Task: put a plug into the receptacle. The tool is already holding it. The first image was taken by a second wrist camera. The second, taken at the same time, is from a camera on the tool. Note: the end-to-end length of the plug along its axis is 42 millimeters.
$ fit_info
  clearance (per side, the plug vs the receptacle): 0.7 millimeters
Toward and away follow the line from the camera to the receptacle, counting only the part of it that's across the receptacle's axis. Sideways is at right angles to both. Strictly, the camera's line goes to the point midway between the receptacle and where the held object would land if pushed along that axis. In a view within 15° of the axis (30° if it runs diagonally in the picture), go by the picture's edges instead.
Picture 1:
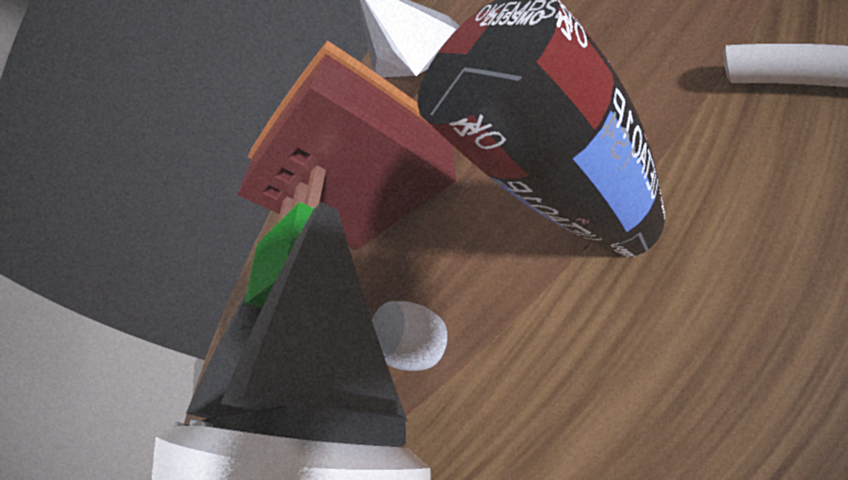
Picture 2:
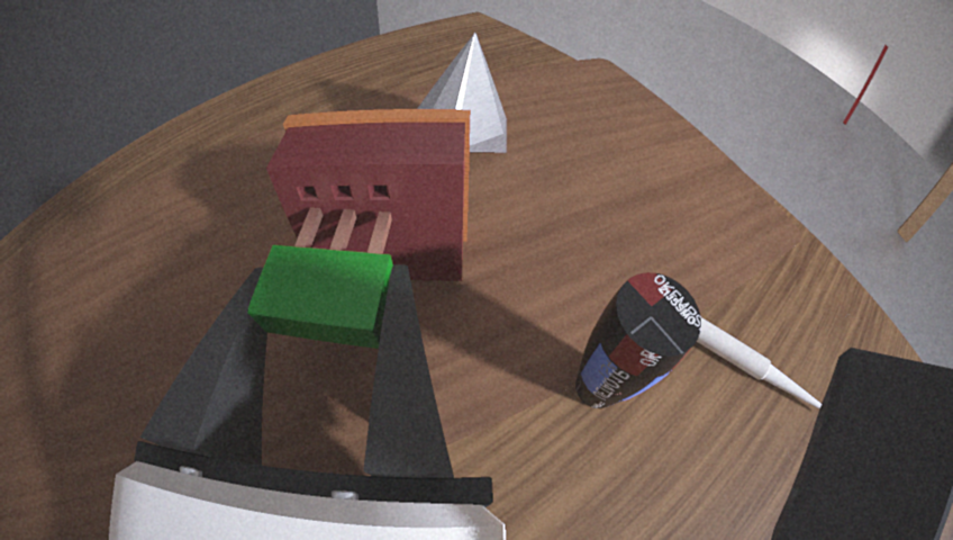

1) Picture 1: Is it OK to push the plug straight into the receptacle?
No. Swing the plug's rear end 5° to the near side, pivoting on its leading end. Move the plug 7.2 mm left. Then slide it straight in.
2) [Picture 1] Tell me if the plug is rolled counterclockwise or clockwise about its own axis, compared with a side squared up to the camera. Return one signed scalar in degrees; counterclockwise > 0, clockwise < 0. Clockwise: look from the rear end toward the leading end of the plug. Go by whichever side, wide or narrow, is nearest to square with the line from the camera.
-19
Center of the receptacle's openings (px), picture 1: (285, 175)
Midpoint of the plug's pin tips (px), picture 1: (302, 186)
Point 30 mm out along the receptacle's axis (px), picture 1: (265, 246)
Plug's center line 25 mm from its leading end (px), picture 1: (289, 248)
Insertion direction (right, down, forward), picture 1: [-0.01, -0.83, 0.55]
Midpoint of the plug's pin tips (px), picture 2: (350, 213)
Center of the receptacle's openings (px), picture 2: (342, 192)
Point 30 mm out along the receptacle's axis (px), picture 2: (319, 271)
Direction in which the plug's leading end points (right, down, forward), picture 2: [0.08, -0.84, 0.54]
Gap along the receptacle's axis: 2.3 mm
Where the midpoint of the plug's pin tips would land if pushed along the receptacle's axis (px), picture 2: (351, 208)
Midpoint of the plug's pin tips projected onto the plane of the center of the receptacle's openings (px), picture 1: (303, 181)
